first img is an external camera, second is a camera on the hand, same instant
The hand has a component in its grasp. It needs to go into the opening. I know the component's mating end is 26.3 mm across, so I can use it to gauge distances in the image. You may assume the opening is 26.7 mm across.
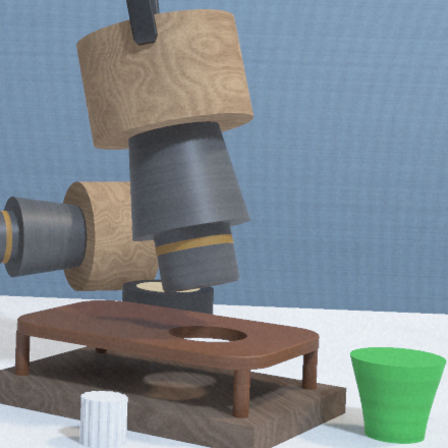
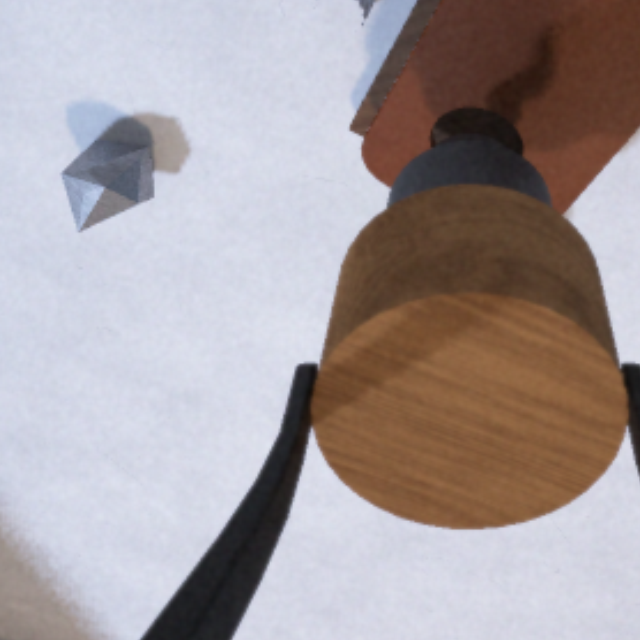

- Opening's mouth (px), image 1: (207, 333)
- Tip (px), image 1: (201, 286)
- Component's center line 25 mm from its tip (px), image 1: (188, 213)
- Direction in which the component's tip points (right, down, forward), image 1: [0.17, 0.97, -0.18]
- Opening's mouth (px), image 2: (476, 145)
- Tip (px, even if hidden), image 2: (469, 175)
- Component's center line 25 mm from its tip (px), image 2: (469, 226)
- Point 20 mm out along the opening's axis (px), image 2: (462, 193)
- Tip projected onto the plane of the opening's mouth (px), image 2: (479, 138)
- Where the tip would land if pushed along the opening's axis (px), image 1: (200, 332)
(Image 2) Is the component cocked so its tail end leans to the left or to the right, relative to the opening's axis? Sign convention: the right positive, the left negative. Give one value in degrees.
+7
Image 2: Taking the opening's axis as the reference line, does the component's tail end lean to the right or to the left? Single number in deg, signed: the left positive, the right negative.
-7
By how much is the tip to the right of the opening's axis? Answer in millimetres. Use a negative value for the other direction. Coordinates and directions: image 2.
+0.4
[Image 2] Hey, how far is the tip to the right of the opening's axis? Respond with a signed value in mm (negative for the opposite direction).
+0.4
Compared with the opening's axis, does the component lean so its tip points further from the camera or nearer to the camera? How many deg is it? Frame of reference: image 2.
Further, 15 degrees
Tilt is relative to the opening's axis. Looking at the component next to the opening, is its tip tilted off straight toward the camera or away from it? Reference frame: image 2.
Its tip is tilted off away from the camera.
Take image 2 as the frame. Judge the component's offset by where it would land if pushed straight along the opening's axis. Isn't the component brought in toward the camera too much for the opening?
Yes
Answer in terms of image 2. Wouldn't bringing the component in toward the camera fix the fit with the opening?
No
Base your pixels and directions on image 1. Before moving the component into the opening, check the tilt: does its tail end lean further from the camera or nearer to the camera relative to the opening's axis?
Further
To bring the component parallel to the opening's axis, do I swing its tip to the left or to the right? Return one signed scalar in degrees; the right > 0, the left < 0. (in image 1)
-13
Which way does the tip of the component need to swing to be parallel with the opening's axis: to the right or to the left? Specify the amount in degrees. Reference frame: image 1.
Left, 13 degrees
